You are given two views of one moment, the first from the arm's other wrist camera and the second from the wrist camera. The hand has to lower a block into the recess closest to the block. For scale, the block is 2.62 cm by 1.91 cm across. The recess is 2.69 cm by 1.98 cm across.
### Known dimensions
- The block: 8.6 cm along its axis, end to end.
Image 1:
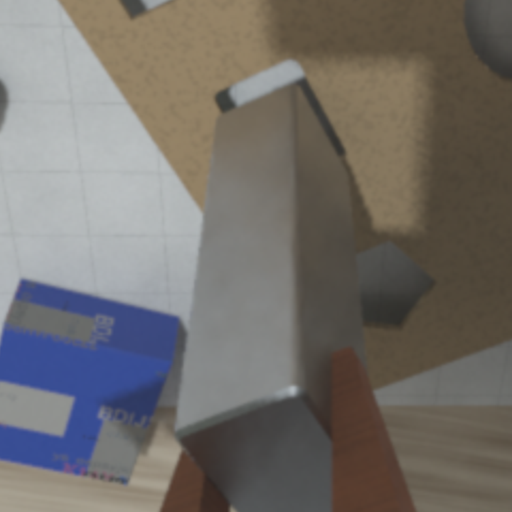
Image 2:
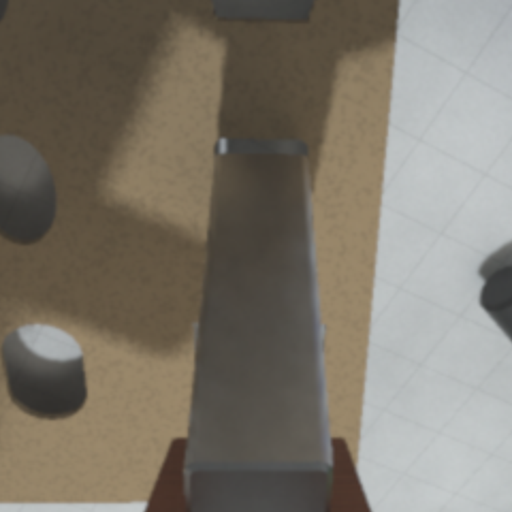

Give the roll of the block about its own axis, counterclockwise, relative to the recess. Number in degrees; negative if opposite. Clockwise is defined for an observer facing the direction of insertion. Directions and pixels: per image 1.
0
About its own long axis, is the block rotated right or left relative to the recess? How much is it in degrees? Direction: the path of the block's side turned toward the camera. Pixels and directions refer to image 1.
0 degrees
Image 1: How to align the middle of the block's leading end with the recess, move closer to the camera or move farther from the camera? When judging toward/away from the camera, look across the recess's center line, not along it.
Closer
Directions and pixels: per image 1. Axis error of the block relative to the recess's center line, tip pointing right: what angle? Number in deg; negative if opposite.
0
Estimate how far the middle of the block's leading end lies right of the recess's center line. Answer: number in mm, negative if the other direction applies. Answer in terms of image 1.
0.4
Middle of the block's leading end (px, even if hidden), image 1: (283, 148)
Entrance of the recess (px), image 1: (281, 126)
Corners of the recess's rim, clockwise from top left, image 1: (210, 95), (294, 56), (349, 157), (269, 191)
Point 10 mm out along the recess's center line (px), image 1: (281, 150)
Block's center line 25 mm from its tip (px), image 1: (282, 215)
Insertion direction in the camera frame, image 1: [-0.05, -0.56, 0.83]
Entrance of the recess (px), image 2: (260, 195)
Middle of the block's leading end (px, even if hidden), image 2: (261, 208)
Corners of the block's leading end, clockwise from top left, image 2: (218, 154), (305, 156), (301, 257), (220, 256)
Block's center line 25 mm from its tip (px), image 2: (260, 275)
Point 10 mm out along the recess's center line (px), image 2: (260, 219)
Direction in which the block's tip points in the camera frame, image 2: [-0.05, -0.56, 0.82]
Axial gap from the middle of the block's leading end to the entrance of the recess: 7.2 mm
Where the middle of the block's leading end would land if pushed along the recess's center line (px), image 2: (261, 191)
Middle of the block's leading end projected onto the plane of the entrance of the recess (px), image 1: (283, 131)
